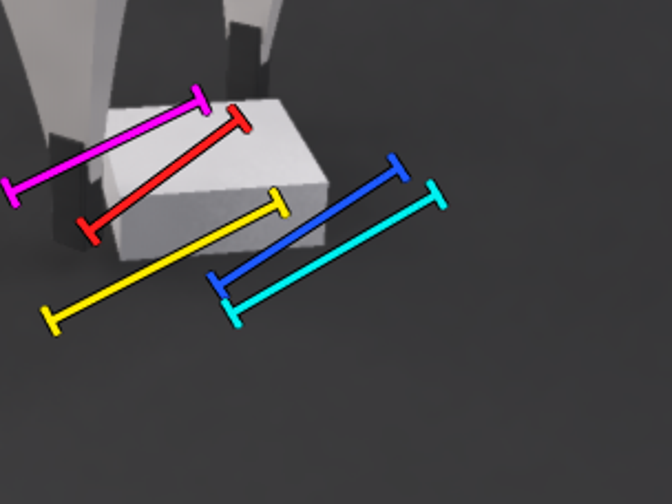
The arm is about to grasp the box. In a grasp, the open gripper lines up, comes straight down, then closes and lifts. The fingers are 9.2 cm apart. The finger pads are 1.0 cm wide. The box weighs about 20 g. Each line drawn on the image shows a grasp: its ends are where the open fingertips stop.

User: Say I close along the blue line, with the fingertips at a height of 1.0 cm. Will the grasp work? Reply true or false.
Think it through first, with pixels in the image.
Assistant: Open fingertips: (217, 285) and (398, 167)
Way in: clear.
The fingers overlap it by 1.2 cm from their tips.
They only catch its edge, so the first finger pushes it aside.
Answer: false
